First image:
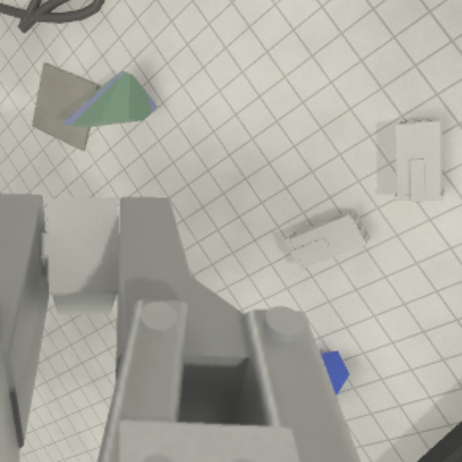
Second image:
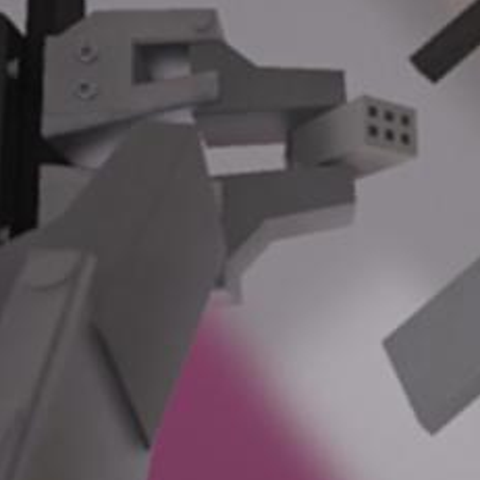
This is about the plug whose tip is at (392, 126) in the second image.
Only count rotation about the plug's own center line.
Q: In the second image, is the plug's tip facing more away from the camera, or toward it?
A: Toward
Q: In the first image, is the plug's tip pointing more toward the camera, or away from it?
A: Away
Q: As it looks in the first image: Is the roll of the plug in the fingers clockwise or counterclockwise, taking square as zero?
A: Counterclockwise
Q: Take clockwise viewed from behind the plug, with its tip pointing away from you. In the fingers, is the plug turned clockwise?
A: No
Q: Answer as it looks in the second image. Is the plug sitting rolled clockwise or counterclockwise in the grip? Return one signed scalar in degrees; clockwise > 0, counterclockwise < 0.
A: 4
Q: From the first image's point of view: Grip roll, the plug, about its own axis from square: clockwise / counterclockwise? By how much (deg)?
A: Counterclockwise, 4°
